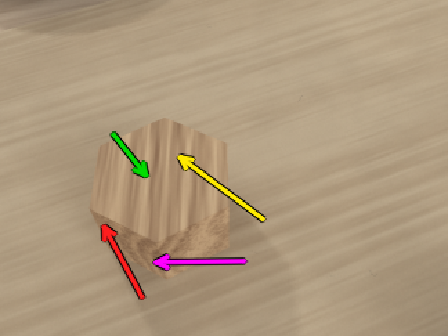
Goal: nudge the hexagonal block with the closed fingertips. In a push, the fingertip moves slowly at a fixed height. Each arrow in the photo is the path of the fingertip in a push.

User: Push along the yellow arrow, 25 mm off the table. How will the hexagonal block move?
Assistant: It slides, and turns counterclockwise by about 25° (seen from above).
